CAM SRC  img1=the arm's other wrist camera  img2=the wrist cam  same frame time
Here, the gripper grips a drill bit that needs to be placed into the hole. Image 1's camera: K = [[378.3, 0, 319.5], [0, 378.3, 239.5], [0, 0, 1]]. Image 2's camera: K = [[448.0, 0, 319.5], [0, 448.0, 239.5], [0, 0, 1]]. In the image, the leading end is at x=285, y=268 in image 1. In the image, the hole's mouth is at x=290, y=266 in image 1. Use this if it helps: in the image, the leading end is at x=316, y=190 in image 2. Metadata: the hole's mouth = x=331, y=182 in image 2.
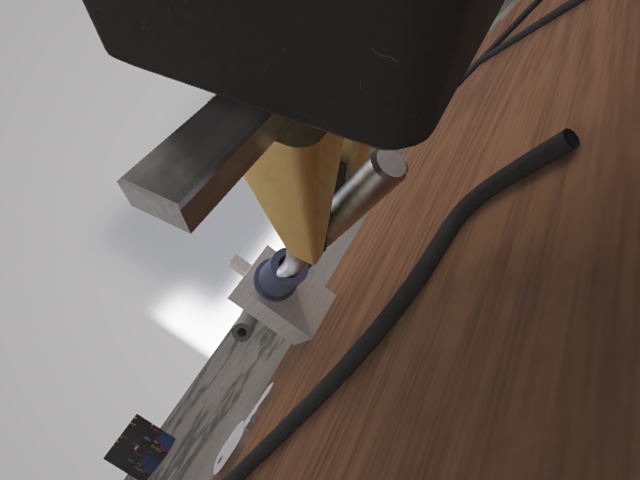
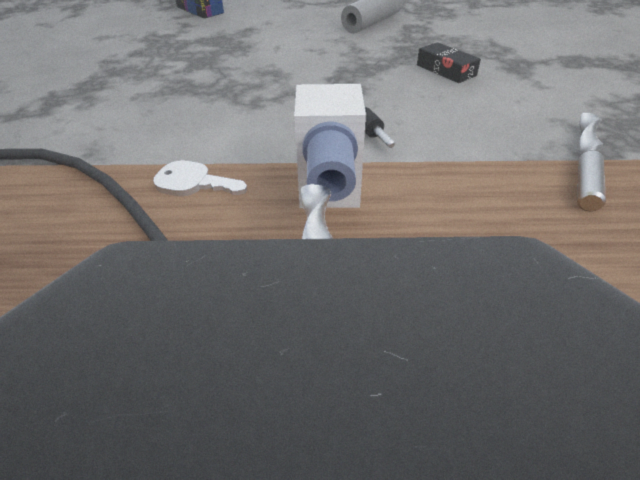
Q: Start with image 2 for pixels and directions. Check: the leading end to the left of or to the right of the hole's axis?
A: Left
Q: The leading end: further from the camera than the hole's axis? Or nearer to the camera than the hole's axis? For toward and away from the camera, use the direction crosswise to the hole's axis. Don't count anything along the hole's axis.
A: Nearer
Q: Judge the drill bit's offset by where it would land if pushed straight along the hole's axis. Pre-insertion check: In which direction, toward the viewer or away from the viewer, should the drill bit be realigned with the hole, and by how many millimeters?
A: Away from the viewer, 1.7 mm
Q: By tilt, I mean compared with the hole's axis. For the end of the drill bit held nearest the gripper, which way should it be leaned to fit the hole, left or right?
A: left
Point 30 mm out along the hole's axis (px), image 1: x=315, y=241
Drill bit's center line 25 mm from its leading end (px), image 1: x=307, y=246
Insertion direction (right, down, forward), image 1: [-0.39, 0.36, 0.85]
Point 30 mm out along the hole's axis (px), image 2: x=333, y=240
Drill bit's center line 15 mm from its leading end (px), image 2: x=317, y=219
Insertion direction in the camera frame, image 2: [-0.01, -0.69, 0.73]
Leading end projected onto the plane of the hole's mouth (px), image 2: x=316, y=178
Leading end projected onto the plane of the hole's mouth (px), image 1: x=280, y=273
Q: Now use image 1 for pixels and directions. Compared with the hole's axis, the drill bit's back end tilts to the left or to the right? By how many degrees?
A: 0.9° right
